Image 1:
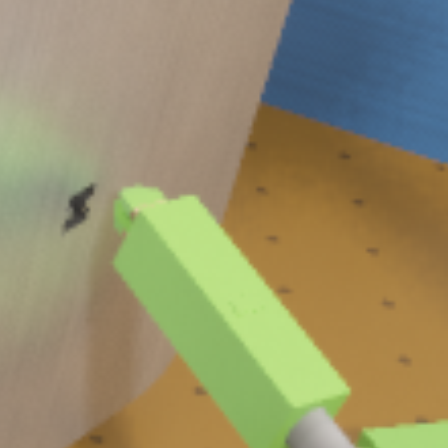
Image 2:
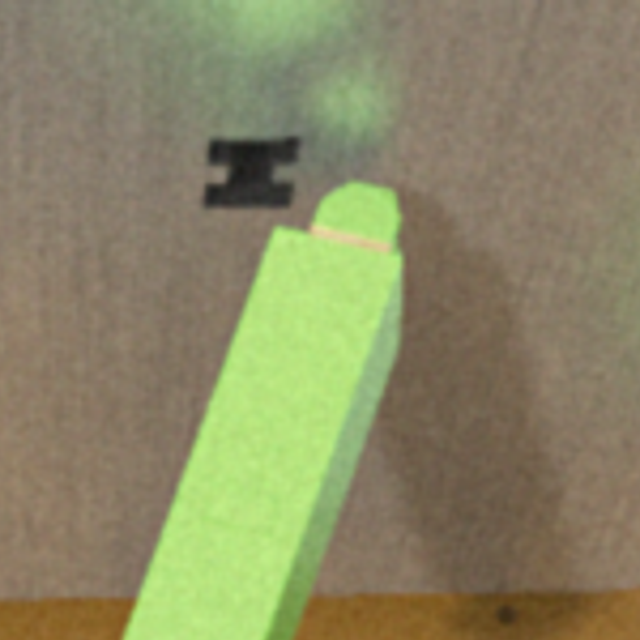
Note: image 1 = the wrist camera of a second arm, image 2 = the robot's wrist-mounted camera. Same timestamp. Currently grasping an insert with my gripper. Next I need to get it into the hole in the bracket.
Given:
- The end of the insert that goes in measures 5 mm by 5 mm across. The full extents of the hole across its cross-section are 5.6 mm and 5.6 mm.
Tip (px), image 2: (372, 198)
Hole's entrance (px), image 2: (250, 174)
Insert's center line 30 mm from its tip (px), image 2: (216, 628)
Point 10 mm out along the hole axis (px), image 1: (147, 240)
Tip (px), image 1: (126, 195)
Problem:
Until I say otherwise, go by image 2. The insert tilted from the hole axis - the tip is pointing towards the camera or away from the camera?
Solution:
Towards
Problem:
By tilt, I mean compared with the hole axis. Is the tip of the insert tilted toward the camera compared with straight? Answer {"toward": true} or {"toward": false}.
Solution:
{"toward": true}
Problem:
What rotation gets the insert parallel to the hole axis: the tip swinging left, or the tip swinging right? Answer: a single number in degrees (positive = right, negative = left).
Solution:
-23
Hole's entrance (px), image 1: (78, 208)
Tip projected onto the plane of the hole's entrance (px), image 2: (370, 174)
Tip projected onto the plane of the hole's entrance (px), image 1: (112, 188)
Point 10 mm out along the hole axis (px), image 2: (257, 297)
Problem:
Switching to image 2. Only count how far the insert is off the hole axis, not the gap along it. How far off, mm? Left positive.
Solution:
-7.6 mm
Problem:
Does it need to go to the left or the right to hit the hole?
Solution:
left
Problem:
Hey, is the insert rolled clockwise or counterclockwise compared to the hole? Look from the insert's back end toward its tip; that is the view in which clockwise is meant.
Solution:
Counterclockwise
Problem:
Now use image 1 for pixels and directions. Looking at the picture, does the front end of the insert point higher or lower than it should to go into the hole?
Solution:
higher
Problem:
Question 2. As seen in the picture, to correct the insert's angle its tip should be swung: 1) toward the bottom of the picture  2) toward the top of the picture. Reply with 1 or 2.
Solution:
1
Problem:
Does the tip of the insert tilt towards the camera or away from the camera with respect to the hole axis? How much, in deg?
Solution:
Away, 10°
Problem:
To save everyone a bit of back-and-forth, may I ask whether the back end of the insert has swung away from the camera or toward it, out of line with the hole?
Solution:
Toward
